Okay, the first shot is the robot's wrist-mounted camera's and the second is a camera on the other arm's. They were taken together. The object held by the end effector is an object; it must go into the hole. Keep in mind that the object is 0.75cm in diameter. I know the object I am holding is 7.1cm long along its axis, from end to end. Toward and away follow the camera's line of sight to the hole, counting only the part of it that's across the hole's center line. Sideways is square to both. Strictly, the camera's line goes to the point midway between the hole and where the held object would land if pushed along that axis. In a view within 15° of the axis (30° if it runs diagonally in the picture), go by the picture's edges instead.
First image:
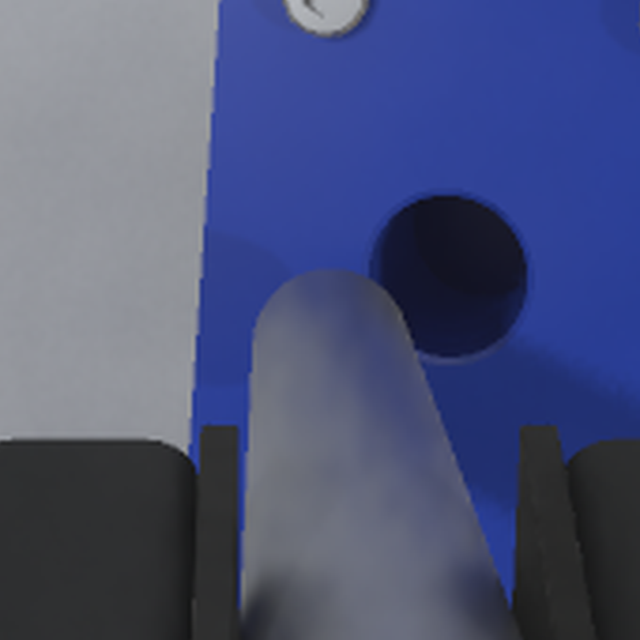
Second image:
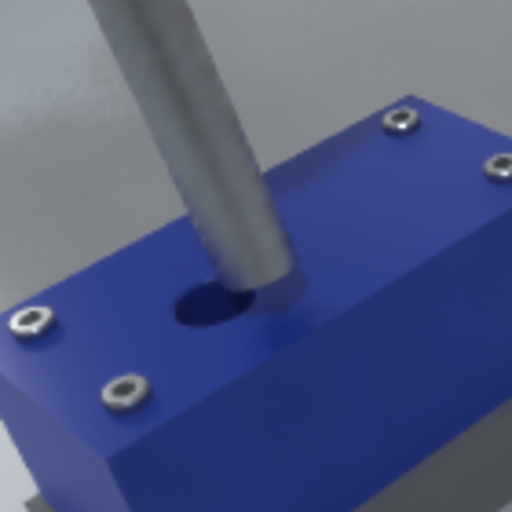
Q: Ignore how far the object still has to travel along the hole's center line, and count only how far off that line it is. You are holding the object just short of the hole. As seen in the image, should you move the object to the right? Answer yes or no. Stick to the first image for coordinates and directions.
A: Yes

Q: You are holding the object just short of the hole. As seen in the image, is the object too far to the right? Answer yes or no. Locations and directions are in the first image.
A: No

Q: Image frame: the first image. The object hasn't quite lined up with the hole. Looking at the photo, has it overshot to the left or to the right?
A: It has overshot to the left.

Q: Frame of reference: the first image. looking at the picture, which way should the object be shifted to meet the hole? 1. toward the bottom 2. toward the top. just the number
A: 2

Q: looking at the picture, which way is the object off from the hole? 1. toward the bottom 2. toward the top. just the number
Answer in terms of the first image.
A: 1

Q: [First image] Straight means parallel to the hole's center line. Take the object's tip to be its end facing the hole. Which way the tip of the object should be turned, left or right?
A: It should be turned to the right.

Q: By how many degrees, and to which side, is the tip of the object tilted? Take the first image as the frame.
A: 10° to the left
